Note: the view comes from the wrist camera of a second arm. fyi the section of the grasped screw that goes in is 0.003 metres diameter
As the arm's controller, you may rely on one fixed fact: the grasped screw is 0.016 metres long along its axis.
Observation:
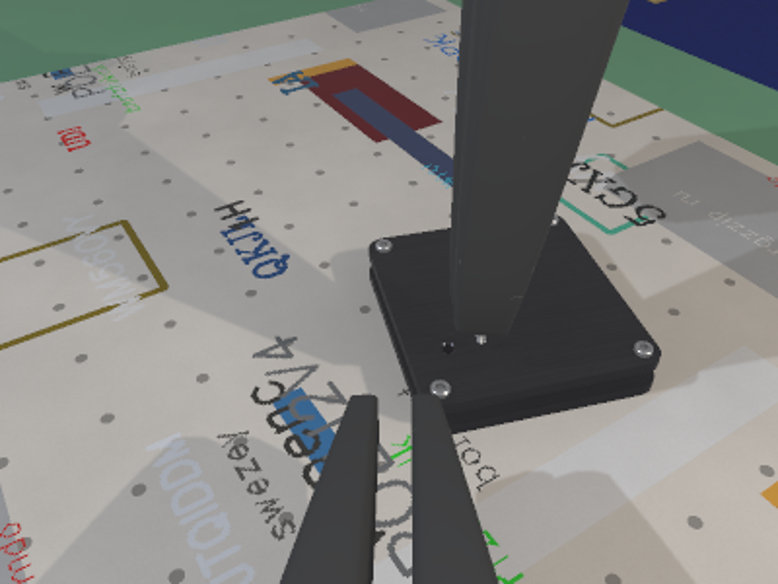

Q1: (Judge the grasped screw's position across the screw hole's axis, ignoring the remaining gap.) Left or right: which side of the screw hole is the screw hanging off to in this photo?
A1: right
